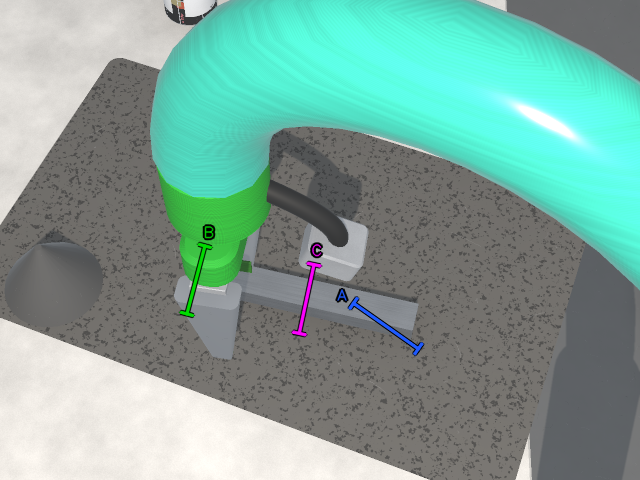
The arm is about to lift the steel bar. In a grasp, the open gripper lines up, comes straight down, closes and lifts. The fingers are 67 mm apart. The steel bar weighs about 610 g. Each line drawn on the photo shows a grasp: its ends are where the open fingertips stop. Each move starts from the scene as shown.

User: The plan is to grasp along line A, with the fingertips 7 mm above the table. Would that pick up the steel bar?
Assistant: No

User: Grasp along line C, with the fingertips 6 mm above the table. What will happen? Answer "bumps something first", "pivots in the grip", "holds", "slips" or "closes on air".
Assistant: holds
